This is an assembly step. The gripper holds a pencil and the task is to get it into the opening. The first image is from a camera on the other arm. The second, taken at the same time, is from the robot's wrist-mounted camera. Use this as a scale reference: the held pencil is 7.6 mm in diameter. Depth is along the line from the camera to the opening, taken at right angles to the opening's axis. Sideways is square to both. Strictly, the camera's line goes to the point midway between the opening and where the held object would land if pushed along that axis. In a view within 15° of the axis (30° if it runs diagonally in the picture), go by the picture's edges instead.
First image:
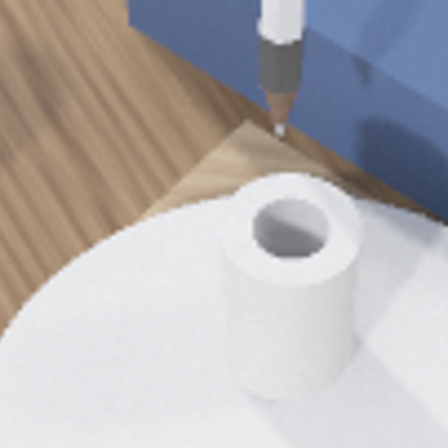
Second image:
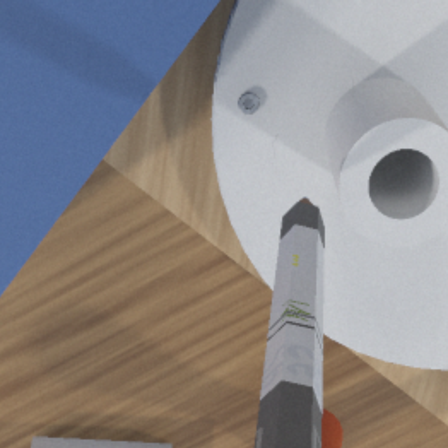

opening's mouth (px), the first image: (291, 228)
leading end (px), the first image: (279, 134)
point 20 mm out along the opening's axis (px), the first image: (294, 152)
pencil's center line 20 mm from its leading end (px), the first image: (281, 49)
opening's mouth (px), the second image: (403, 184)
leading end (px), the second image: (305, 198)
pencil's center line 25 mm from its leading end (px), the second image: (301, 247)
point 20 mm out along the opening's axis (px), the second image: (420, 220)
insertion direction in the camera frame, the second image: [-0.04, -0.54, 0.84]
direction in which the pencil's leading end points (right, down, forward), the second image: [0.05, -0.54, 0.84]
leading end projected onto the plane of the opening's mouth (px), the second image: (304, 193)
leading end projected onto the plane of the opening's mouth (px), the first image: (279, 145)
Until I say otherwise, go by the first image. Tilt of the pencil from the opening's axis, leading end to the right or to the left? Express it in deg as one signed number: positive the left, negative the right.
-1
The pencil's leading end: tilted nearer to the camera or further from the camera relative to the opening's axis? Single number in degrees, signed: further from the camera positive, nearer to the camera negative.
-5
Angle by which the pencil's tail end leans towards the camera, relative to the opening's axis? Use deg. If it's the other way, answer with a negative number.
-5
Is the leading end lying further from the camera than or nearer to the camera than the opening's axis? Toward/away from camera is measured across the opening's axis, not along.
further
